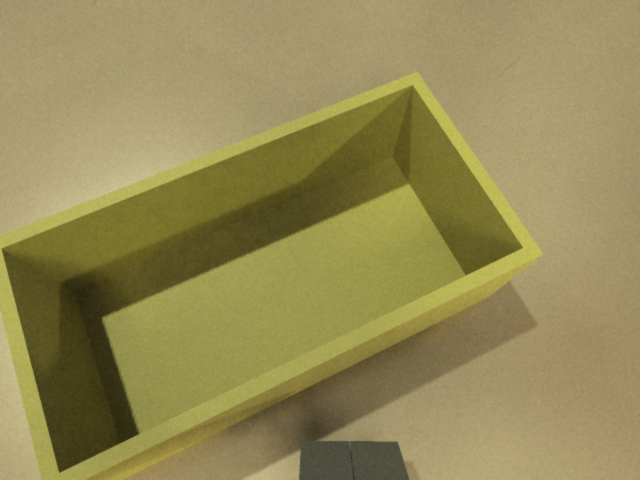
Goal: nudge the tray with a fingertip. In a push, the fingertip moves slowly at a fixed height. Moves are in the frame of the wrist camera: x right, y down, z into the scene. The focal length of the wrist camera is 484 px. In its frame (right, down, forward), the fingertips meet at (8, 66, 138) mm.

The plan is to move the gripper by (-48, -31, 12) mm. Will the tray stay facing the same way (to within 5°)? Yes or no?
No

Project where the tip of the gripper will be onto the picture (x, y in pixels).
(192, 350)

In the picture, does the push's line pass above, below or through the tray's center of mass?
Below it

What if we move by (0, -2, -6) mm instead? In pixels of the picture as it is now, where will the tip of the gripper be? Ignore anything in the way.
(350, 472)

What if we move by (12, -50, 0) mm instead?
(390, 294)
